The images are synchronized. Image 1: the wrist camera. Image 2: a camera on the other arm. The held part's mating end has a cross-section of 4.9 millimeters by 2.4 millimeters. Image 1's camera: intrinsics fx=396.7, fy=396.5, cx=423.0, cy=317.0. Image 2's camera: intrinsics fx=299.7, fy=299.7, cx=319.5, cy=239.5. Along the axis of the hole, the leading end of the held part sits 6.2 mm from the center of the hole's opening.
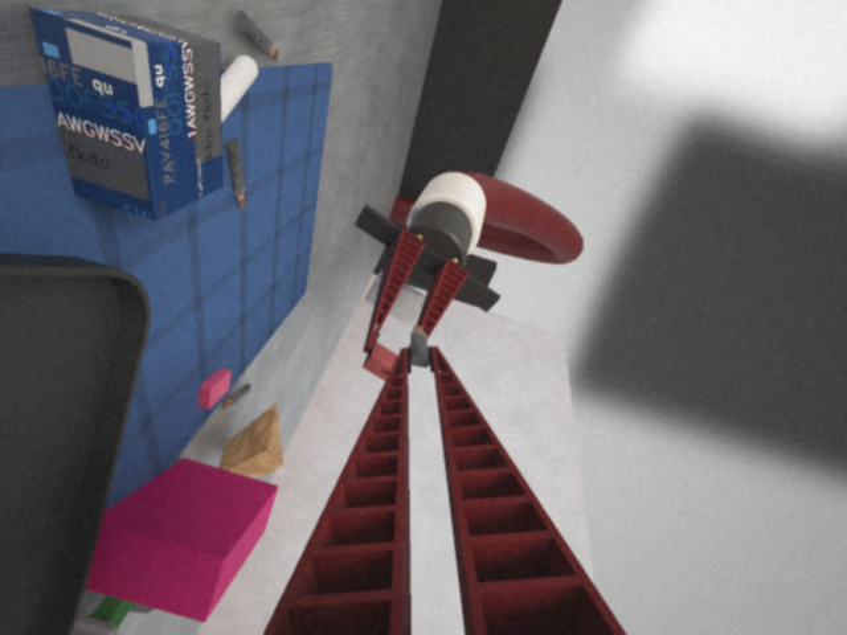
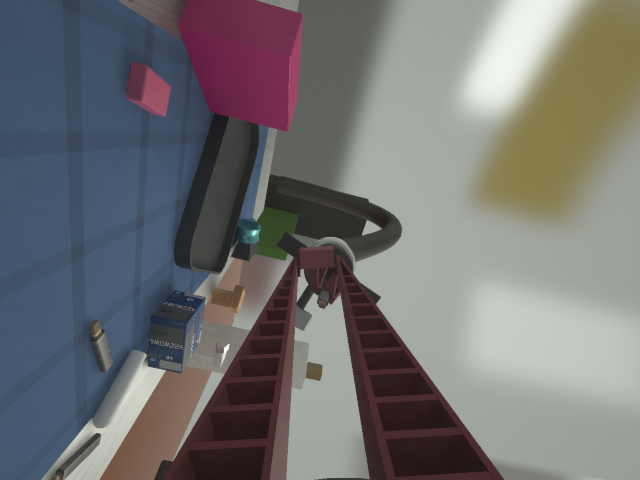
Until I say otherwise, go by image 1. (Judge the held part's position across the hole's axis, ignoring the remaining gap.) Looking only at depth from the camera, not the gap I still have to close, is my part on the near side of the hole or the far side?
It's on the near side.
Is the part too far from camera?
No
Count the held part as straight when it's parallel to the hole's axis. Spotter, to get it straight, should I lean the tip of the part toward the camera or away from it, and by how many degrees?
Toward the camera, 2°
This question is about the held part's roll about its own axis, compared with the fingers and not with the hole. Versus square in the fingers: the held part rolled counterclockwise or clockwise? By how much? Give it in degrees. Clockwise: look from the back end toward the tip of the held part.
Unclear from this view: somewhere between 42 degrees clockwise and 12 degrees clockwise. I'd look again from closer, or from another side.
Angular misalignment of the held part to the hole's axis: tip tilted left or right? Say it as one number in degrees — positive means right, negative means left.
-5
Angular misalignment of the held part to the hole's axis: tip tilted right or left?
Left
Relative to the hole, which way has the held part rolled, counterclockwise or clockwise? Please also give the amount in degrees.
Can't tell exactly from this view: probably between 8 degrees counterclockwise and 37 degrees counterclockwise. A closer look or another angle would help.
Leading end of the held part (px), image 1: (418, 328)
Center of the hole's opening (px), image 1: (384, 371)
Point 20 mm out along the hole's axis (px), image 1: (378, 391)
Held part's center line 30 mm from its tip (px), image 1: (419, 354)
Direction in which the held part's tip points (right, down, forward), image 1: [-0.04, -0.34, 0.94]
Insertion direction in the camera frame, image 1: [0.05, -0.36, 0.93]
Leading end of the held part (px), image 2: (321, 306)
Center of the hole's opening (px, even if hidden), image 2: (319, 254)
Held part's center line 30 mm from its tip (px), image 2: (323, 295)
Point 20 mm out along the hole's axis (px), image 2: (319, 250)
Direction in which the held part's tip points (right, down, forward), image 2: [-0.05, 0.04, -1.00]
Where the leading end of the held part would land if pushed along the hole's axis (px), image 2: (322, 309)
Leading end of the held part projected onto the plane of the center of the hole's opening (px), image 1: (418, 323)
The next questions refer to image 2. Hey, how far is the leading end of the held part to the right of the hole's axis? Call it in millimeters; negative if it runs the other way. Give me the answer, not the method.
+1.4
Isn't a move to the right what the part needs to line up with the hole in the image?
No
